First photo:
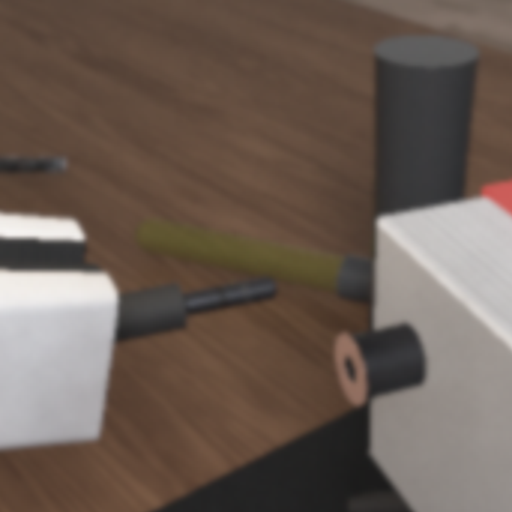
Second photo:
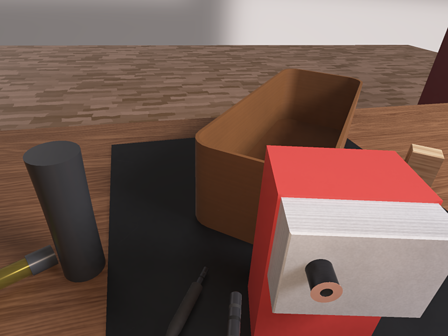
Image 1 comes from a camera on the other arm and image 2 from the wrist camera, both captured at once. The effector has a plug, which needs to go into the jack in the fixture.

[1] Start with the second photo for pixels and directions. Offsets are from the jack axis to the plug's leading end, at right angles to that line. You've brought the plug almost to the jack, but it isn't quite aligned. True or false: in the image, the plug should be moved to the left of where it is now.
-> False

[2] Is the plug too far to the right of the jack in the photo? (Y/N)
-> N

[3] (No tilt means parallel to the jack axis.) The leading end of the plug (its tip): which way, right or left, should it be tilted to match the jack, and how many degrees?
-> Left, 5°

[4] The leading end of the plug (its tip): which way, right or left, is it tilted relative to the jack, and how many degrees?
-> Right, 5°

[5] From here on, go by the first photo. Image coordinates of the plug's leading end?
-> (274, 287)

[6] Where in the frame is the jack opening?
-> (350, 369)

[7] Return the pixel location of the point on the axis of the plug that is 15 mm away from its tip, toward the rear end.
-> (175, 306)

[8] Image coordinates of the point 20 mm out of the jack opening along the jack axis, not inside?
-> (202, 405)

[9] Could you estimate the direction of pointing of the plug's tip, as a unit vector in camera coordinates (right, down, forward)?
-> [0.94, -0.19, 0.27]

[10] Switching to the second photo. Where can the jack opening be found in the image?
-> (326, 292)

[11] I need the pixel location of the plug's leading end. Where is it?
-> (235, 293)

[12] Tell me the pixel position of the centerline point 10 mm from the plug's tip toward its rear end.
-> (233, 327)

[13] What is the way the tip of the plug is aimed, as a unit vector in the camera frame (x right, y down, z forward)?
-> [0.09, -0.56, 0.83]

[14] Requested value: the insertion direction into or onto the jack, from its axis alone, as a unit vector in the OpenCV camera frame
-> [0.00, -0.53, 0.85]

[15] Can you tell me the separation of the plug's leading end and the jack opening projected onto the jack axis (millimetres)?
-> 0.3 mm

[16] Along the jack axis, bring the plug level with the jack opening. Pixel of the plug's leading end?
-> (235, 292)

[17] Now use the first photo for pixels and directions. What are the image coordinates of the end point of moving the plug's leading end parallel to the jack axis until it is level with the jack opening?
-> (275, 286)

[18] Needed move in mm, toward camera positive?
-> 23.0 mm

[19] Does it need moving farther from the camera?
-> No.
